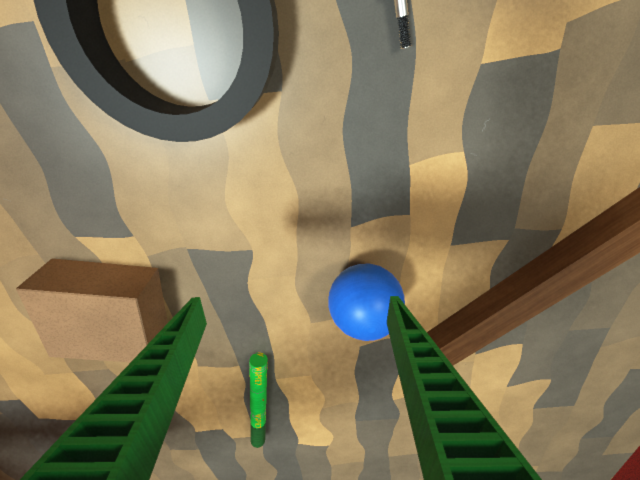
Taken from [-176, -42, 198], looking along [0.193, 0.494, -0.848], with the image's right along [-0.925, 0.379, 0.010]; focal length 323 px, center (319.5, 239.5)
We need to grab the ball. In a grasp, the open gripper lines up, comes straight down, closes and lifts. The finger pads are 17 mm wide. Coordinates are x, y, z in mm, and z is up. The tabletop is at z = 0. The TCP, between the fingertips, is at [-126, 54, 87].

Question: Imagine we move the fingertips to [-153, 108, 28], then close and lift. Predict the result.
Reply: It's held firmly, and lifts cleanly.

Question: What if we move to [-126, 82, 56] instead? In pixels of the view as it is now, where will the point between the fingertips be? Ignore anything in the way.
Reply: [318, 304]

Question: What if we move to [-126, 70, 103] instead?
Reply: [309, 359]

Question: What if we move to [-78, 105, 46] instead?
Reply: [266, 337]

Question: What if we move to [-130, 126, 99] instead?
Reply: [356, 412]

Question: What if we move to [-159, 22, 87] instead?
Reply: [336, 233]

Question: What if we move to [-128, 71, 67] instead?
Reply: [313, 303]

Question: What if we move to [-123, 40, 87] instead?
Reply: [275, 291]

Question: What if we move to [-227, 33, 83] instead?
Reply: [511, 190]
